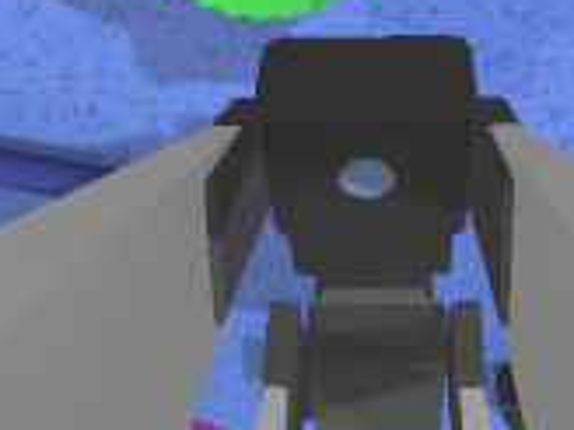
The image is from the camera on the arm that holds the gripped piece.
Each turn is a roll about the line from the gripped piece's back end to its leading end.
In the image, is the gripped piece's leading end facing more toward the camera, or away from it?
away
